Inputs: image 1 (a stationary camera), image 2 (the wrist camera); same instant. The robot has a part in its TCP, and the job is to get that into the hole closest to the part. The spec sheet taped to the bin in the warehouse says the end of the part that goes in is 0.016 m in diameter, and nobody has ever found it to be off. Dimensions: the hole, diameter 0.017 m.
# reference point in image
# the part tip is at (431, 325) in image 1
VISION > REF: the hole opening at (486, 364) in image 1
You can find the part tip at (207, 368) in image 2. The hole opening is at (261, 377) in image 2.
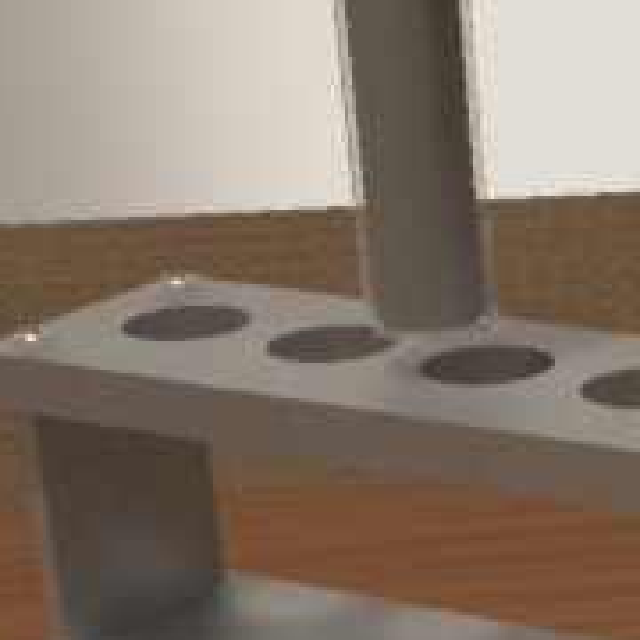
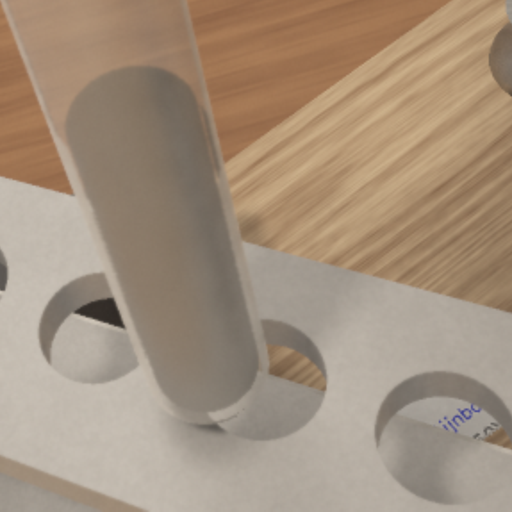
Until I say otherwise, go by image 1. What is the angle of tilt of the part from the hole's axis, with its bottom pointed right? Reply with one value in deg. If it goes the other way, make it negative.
0
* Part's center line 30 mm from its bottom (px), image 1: (409, 79)
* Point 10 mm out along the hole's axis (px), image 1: (480, 286)
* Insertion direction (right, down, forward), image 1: [0.02, 0.90, 0.44]
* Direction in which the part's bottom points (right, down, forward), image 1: [0.02, 0.90, 0.44]
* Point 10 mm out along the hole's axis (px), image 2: (252, 341)
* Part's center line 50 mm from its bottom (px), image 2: (138, 142)
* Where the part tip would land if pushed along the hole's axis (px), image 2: (213, 386)
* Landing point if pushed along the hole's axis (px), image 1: (435, 366)
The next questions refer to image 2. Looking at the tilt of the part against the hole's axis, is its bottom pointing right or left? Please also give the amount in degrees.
0 degrees
